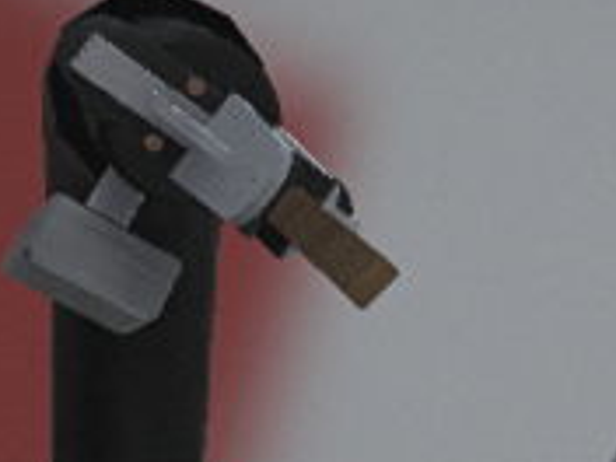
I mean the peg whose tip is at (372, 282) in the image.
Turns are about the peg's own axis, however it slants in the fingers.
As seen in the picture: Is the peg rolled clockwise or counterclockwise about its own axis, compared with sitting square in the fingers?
clockwise
